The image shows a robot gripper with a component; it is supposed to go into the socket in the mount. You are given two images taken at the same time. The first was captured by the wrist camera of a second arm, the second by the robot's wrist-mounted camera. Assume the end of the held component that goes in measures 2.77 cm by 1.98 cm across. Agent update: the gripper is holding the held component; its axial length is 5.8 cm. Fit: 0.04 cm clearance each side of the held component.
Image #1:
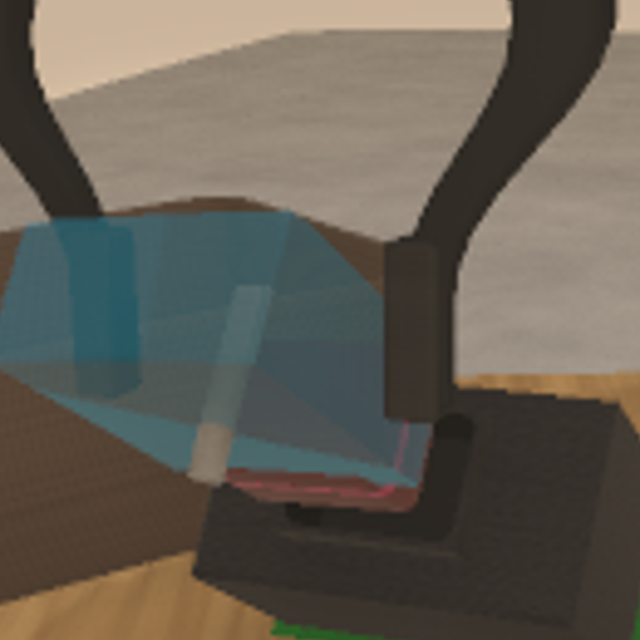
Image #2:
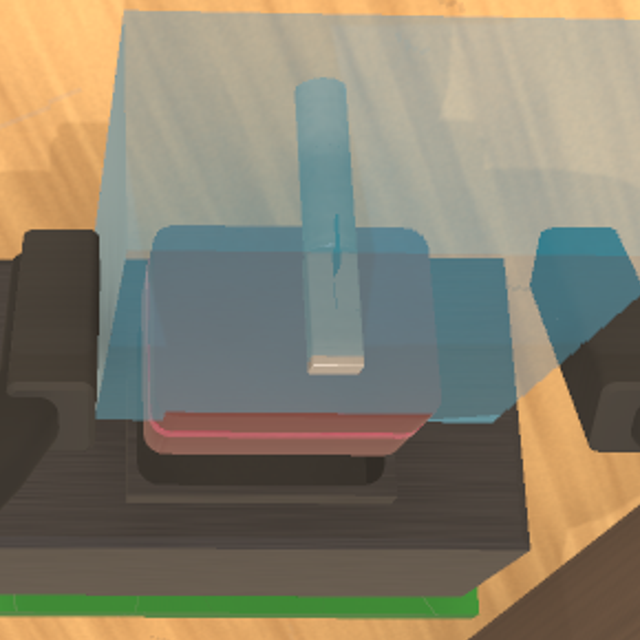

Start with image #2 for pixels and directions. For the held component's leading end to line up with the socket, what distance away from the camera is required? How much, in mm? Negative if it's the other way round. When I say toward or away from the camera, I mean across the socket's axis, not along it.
0.0
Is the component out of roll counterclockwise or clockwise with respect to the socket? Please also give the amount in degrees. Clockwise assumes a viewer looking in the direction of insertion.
counterclockwise, 1°
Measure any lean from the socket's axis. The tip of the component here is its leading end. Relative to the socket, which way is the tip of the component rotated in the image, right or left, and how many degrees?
Left, 4 degrees
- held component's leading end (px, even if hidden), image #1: [348, 444]
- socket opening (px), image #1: [378, 469]
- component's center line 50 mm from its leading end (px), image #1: [169, 314]
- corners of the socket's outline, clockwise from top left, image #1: [311, 400], [478, 415], [449, 543], [281, 523]
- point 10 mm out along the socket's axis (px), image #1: [354, 449]
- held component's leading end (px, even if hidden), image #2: [268, 368]
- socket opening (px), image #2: [258, 398]
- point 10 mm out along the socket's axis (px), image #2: [265, 374]
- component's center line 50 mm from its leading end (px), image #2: [371, 179]
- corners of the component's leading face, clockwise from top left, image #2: [146, 286], [382, 289], [394, 453], [149, 452]
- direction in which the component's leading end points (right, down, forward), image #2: [-0.04, 0.33, 0.94]
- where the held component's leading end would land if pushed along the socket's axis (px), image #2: [259, 399]
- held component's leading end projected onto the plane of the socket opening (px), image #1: [377, 469]
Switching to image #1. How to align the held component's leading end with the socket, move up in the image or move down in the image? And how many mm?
down, 0.1 mm
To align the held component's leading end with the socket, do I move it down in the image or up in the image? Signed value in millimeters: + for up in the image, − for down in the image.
-0.1
